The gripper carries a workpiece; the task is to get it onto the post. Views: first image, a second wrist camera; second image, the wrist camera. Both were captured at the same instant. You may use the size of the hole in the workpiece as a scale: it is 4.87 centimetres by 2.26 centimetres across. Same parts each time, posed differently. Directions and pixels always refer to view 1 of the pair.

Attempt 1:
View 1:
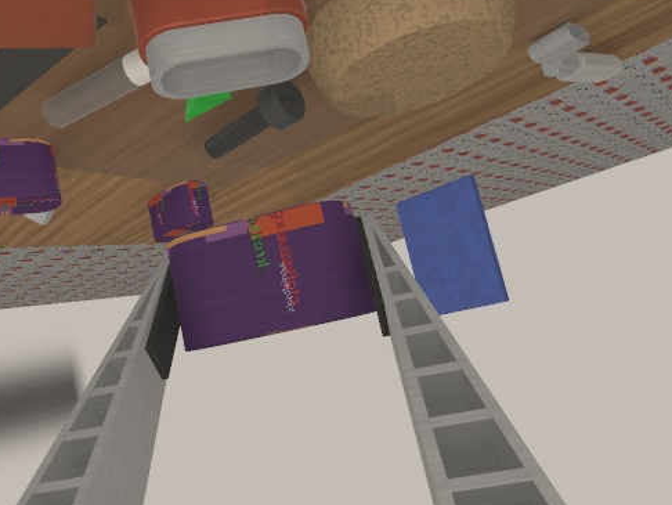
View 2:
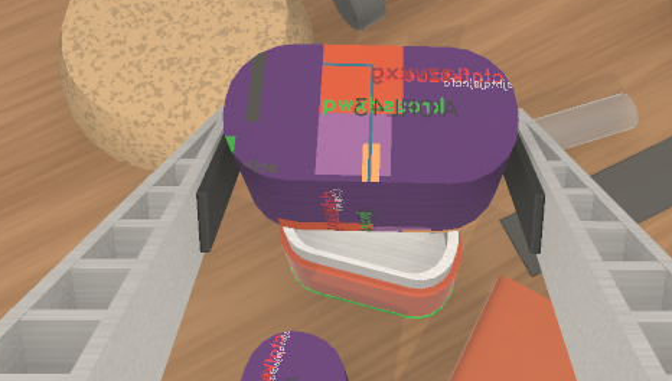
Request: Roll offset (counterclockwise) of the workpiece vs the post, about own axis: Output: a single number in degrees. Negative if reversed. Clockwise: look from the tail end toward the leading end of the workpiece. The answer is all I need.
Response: 13
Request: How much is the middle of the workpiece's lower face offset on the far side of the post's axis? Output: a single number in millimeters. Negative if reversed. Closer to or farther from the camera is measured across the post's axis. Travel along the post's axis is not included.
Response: -2.4
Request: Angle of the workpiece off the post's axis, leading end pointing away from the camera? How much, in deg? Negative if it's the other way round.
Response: 0
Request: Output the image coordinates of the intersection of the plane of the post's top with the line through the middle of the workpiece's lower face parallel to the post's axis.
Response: (225, 70)

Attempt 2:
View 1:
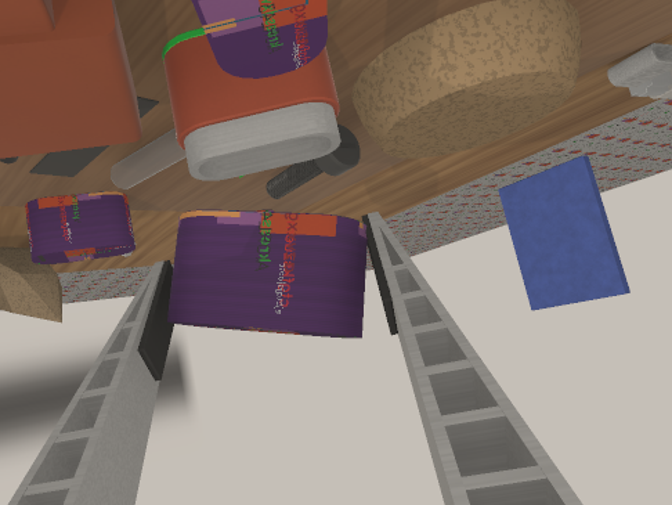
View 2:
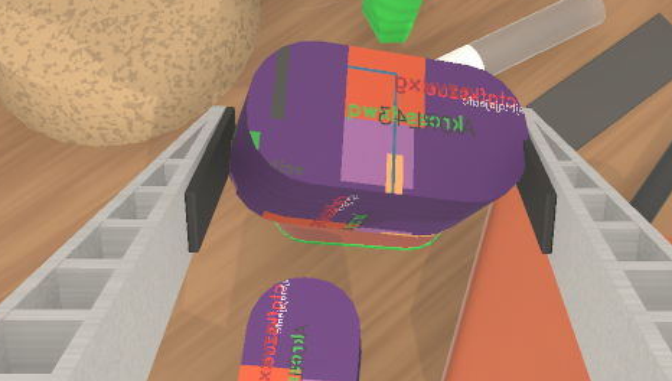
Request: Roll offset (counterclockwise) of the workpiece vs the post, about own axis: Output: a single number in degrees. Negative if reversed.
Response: 2
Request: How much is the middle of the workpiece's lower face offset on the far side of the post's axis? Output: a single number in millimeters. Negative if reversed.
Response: -12.9
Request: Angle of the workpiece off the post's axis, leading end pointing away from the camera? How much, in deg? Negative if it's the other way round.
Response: 1
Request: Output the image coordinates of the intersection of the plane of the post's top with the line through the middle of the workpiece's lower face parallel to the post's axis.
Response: (256, 143)
